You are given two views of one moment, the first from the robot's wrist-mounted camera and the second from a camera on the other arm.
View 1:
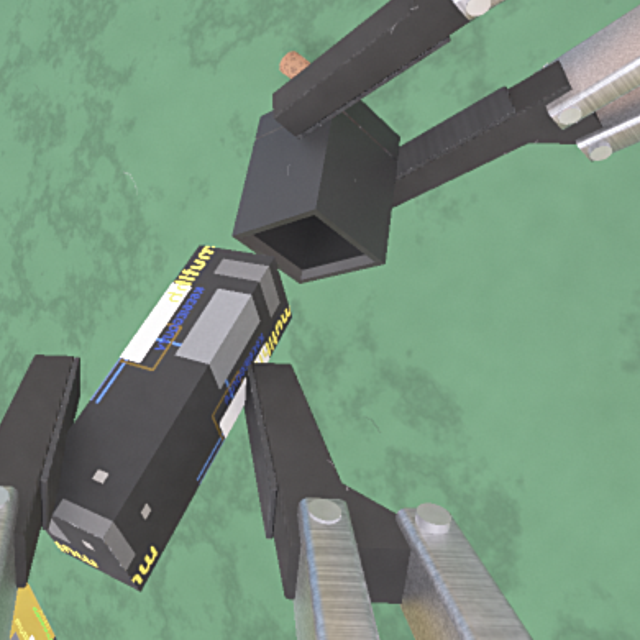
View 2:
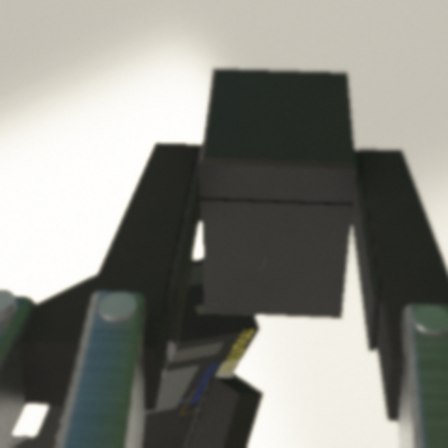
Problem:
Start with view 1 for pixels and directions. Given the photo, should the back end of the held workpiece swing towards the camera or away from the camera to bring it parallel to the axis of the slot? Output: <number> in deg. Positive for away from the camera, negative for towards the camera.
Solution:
11
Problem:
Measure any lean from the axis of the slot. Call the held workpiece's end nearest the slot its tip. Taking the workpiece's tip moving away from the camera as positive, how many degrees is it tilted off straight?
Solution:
11°
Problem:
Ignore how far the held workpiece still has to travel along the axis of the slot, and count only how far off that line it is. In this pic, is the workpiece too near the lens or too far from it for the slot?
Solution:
Too near
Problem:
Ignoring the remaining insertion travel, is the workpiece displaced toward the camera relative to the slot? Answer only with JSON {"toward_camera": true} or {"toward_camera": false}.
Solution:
{"toward_camera": true}
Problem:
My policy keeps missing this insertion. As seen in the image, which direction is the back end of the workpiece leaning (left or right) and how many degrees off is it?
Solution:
Left, 15 degrees
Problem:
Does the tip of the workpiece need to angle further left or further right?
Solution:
Further left
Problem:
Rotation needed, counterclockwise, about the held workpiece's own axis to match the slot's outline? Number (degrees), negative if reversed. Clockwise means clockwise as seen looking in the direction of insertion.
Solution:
24
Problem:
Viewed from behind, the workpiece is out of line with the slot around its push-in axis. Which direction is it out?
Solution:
Clockwise
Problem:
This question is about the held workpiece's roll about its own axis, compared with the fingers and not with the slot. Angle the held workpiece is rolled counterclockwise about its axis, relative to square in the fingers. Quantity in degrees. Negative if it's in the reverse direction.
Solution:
22
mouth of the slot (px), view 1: [306, 250]
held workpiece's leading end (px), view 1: [246, 280]
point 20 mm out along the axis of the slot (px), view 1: [293, 325]
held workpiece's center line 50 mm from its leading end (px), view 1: [128, 469]
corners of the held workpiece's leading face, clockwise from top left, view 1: [199, 244], [274, 256], [292, 316], [221, 302]
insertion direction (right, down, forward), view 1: [0.25, -0.85, 0.47]
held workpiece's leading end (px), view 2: [208, 295]
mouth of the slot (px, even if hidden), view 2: [274, 260]
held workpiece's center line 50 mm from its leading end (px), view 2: [149, 409]
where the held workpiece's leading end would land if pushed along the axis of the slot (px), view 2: [206, 247]
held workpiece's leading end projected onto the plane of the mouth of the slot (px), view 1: [258, 223]
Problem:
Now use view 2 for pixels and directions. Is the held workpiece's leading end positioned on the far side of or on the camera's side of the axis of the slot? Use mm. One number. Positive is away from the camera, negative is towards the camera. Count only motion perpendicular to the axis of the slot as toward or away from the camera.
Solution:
3.7
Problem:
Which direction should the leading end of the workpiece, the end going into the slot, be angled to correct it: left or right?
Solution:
left
